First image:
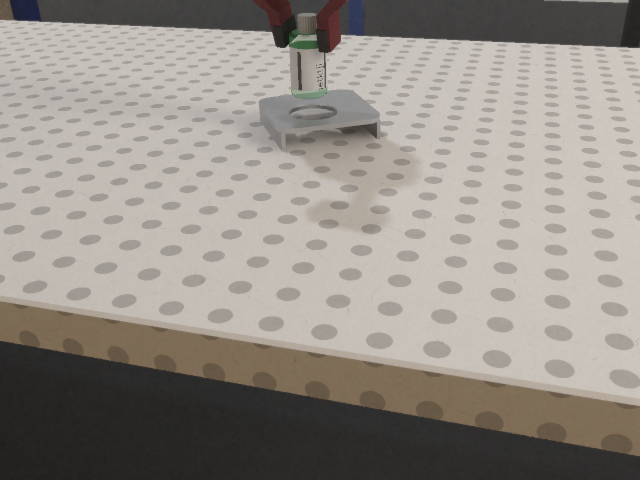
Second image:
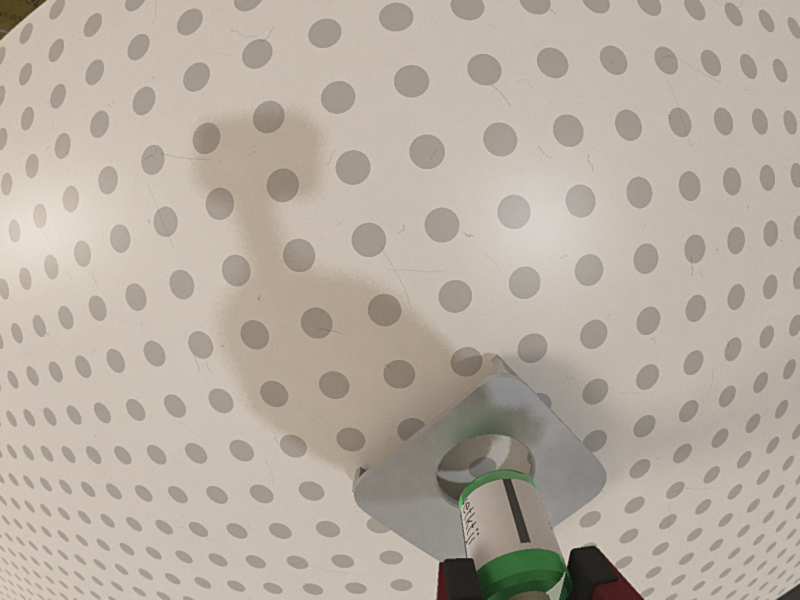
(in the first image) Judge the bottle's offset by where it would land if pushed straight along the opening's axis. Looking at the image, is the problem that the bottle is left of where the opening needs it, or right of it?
It's left of it.
